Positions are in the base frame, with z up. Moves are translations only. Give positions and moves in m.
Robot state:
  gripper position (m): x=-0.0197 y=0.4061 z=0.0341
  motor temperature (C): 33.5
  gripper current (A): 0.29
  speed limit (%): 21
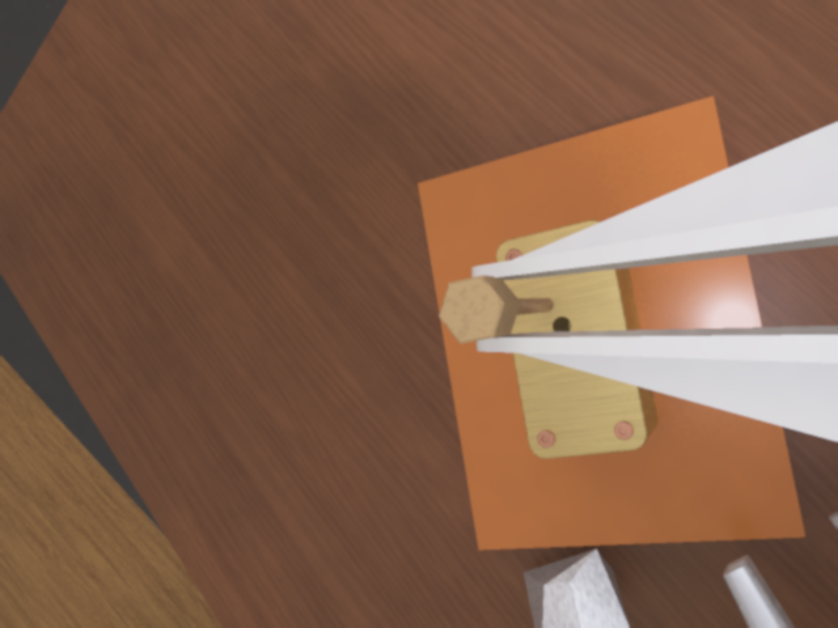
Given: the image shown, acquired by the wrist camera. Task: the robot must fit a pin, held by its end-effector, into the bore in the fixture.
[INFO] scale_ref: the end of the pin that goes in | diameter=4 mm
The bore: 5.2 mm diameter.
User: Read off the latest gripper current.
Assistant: 0.29 A
